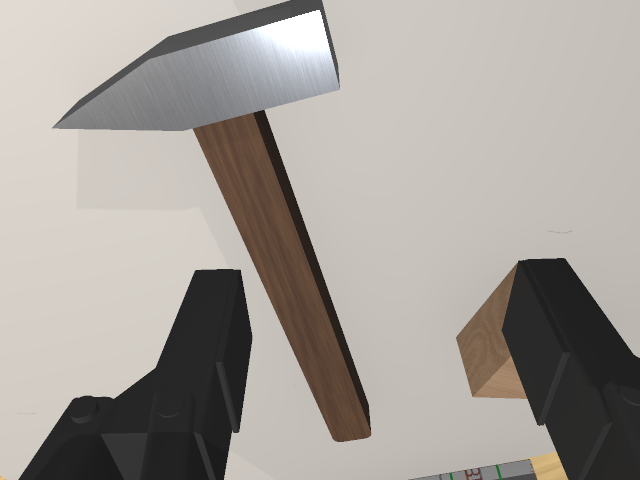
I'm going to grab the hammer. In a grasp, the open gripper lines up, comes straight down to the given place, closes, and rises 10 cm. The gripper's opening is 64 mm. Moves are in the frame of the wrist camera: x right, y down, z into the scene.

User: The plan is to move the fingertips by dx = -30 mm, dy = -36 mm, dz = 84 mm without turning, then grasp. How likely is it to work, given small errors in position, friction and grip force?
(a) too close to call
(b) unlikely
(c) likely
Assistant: c
